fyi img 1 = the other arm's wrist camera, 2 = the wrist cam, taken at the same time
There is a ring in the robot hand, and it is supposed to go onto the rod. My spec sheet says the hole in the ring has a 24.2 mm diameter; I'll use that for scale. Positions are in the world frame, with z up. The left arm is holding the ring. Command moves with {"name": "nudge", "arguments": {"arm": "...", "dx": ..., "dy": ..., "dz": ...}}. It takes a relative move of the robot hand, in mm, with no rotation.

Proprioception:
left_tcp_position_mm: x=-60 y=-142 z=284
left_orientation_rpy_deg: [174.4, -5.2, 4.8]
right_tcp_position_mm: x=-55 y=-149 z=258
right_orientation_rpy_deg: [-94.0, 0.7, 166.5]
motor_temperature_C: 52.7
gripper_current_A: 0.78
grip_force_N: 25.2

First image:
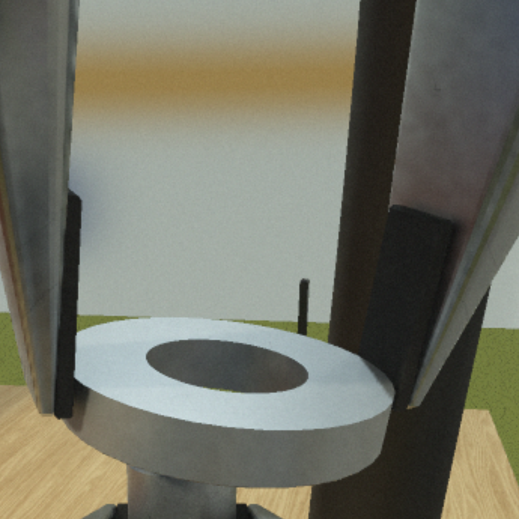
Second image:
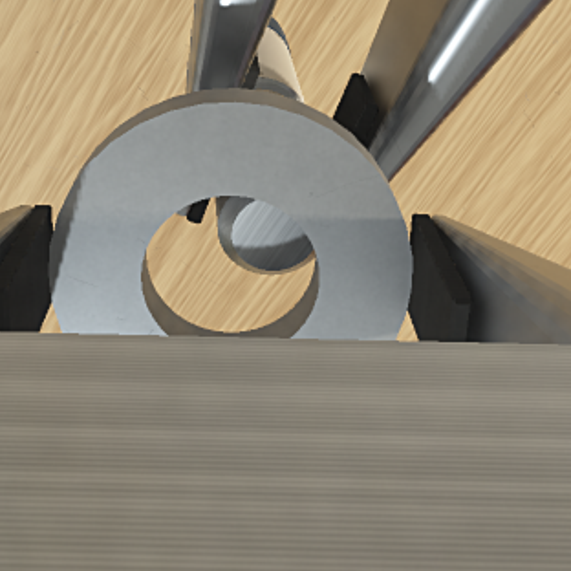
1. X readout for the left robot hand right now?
-60
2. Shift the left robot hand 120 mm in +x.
{"name": "nudge", "arguments": {"arm": "left", "dx": 120, "dy": 0, "dz": 0}}
